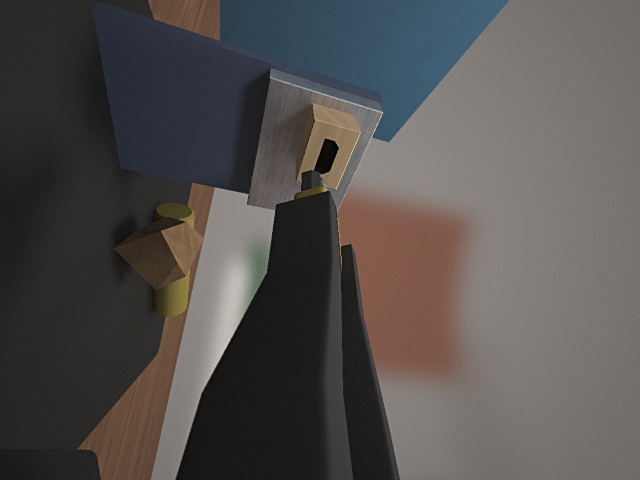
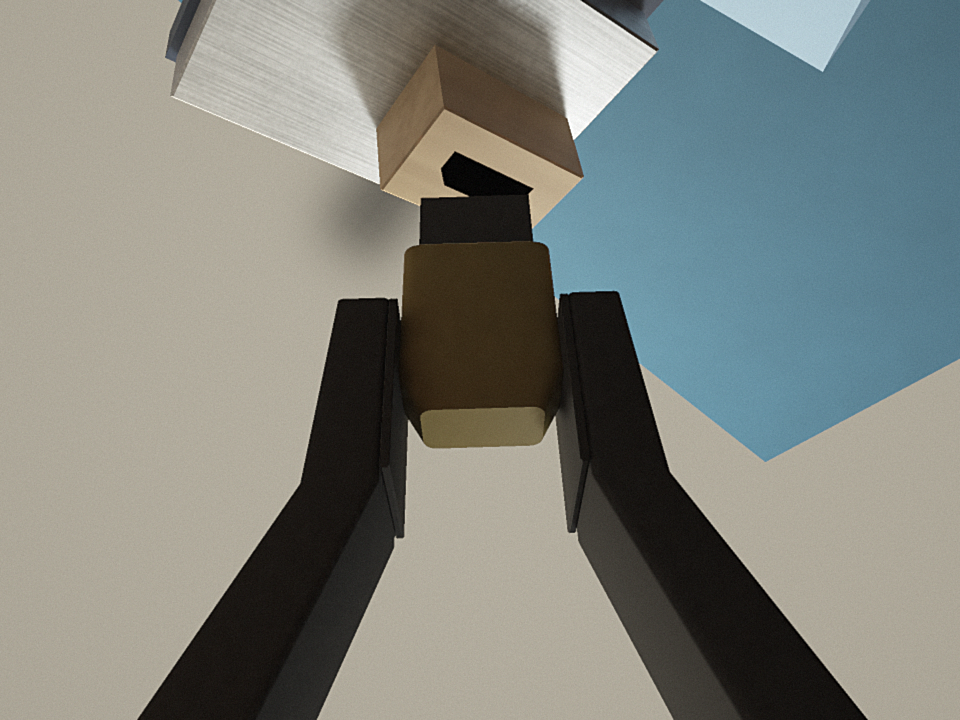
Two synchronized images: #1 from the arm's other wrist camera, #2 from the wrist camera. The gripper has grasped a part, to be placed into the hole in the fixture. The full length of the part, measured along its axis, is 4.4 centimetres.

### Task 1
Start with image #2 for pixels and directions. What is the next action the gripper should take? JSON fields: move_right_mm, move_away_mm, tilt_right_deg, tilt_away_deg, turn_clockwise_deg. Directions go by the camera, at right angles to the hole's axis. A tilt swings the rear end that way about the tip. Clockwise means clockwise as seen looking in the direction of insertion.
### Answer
{"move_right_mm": 2.3, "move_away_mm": 7.2, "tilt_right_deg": 5, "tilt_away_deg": 4, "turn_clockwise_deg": 36}
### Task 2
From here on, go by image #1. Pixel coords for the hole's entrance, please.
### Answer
(326, 158)
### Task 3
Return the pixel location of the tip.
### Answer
(316, 185)
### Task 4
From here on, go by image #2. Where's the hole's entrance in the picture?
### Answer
(483, 184)
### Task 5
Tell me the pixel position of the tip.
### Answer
(474, 212)
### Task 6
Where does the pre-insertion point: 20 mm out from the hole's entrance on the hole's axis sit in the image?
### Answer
(497, 264)
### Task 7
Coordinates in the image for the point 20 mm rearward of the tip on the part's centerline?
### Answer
(478, 299)
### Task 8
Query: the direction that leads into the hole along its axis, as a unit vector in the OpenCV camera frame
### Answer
[-0.12, -0.82, 0.56]
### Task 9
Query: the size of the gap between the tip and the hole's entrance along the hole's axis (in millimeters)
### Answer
14
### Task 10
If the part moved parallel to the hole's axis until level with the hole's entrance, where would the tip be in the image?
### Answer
(466, 156)
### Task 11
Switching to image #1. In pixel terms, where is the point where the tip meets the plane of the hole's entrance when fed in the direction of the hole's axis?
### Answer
(314, 168)
